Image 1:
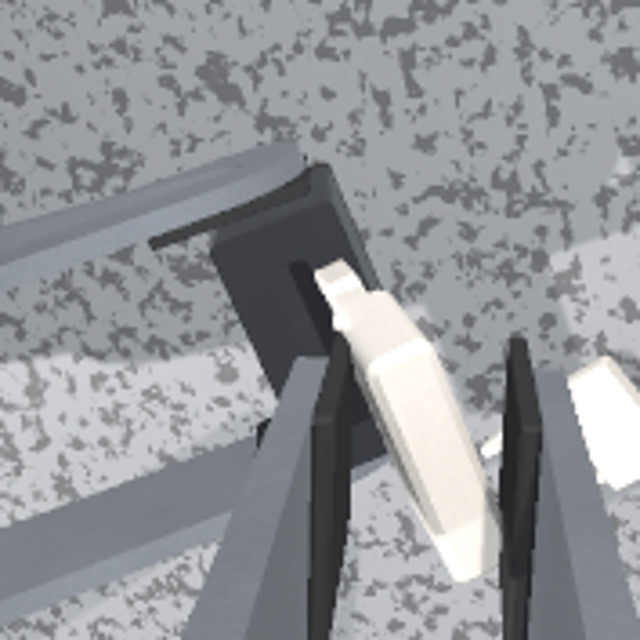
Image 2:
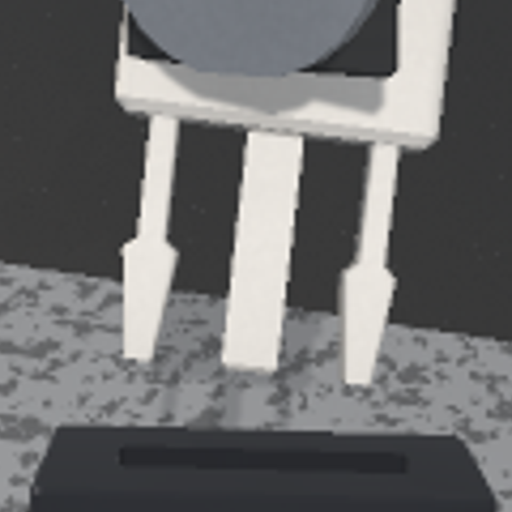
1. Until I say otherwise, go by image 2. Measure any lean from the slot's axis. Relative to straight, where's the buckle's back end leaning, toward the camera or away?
It's leaning away from the camera.

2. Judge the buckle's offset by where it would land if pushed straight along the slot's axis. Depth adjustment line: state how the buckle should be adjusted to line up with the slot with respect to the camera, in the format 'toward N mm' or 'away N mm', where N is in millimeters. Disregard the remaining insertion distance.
toward 6 mm

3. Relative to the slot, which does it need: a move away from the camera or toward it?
toward

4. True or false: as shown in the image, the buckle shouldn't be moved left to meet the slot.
True

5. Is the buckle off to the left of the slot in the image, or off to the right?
It's off to the left.

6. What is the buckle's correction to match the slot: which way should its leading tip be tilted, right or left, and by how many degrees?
Right, 4 degrees

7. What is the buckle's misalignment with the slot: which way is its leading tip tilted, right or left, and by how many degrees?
Left, 4 degrees

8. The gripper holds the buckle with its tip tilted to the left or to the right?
The tip is tilted to the left.
